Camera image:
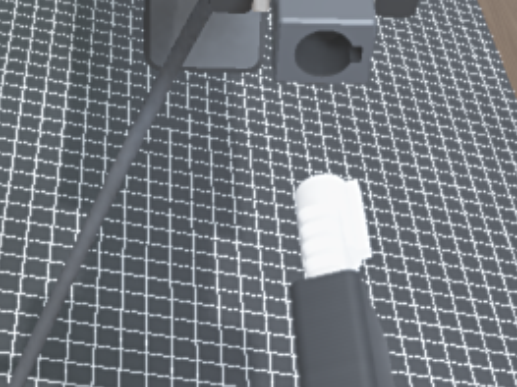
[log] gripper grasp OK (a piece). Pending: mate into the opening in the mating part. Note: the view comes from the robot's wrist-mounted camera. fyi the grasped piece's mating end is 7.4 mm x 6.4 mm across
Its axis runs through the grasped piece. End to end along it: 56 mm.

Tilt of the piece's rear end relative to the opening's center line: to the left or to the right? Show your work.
Leading end at (322, 193)
20 mm back along its center line: (342, 335)
If it were straight, that would be at (332, 334)
The difference has a component of 9.4 px to the right
At about 9.9 px/mm, that's 9.4 / 9.9 = 0.9 mm
Its rear end leans asin(0.9 / 20) = 3° that way, so its leading end points to the left
So: right

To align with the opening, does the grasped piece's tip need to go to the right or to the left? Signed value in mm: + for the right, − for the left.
1.5

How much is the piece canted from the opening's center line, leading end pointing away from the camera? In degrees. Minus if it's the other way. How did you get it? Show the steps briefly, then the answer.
If it were straight, the piece would be seen about 46° from end-on
It's seen about 47° from end-on
Its rear end leans 47 - 46 = 1° further from the camera, so its leading end points nearer to the camera
So: -1

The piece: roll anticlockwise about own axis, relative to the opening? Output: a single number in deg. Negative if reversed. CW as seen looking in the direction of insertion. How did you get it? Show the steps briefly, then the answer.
Across its leading end, its midline runs from (291, 201) to (353, 185)
Matched to the opening, that would run from (290, 193) to (354, 193)
So it's rolled about 21° anticlockwise
So: 21

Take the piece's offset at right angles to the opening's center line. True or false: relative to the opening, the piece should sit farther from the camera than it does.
False

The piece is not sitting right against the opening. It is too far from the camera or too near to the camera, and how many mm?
Too far from the camera, by 4.9 mm.

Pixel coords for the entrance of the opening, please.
(323, 54)

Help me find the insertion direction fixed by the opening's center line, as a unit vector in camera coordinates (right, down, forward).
[0.01, -0.75, 0.67]

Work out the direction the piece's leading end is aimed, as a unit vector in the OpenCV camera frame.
[-0.04, -0.75, 0.66]

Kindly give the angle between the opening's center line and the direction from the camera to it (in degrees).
39°

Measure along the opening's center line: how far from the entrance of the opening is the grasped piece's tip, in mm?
18.9 mm

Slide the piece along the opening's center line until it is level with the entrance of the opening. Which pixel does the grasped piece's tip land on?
(314, 86)
